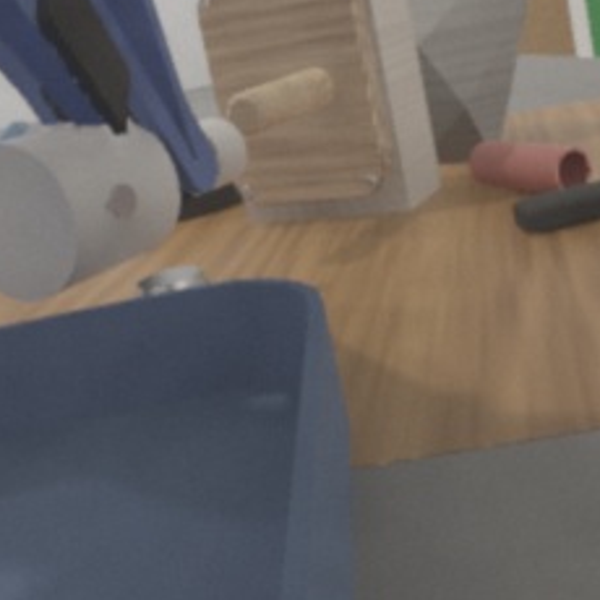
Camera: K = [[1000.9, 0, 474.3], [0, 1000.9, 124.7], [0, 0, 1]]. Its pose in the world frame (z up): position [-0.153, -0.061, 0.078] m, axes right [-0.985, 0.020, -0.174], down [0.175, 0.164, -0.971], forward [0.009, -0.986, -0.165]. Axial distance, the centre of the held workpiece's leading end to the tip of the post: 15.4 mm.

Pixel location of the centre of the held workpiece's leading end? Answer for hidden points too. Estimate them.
(219, 150)

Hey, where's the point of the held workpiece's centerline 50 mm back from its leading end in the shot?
(82, 199)

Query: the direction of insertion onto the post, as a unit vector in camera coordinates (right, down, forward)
[0.32, -0.21, 0.92]

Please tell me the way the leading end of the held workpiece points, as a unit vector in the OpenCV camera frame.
[0.37, -0.19, 0.91]

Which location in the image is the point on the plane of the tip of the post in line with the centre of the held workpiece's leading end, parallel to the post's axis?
(250, 137)

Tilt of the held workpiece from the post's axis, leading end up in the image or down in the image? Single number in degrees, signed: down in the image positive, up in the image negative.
2

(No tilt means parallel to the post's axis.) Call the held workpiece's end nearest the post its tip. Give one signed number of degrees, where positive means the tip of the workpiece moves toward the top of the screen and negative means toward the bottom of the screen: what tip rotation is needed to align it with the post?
2

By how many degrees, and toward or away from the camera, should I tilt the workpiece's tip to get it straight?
2 degrees, away from the camera.

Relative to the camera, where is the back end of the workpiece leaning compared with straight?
Away from the camera

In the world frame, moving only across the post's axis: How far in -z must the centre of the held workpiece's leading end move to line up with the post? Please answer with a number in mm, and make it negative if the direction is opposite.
-6.5

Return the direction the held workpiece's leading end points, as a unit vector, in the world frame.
[-0.39, -0.92, -0.03]

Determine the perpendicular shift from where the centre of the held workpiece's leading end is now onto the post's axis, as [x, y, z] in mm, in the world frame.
[0.4, -0.1, 6.5]

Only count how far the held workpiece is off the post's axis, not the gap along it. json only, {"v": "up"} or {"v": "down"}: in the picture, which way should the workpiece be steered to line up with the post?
{"v": "up"}

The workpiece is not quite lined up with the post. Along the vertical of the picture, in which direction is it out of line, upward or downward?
Downward
